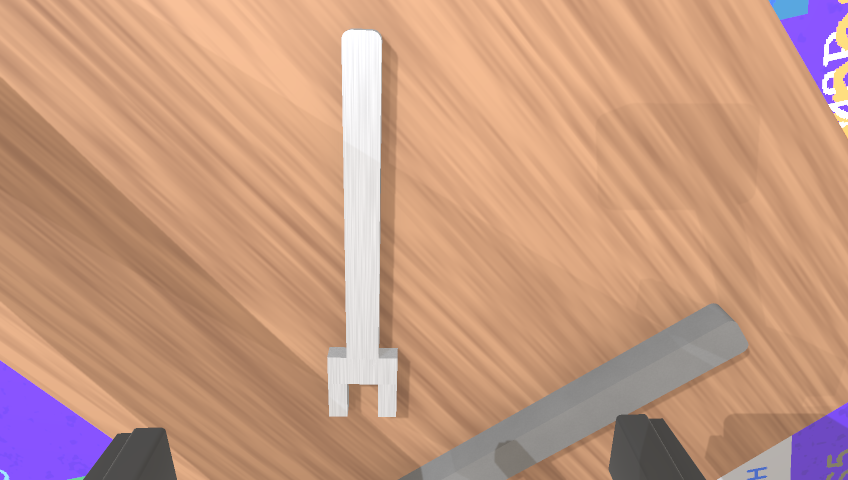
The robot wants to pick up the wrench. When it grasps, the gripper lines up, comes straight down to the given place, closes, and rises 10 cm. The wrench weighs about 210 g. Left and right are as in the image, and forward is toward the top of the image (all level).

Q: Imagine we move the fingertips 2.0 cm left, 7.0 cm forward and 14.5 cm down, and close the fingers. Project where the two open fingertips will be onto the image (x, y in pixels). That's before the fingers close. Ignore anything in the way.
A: [230, 28] and [457, 25]

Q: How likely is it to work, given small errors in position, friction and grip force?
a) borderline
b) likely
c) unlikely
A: a
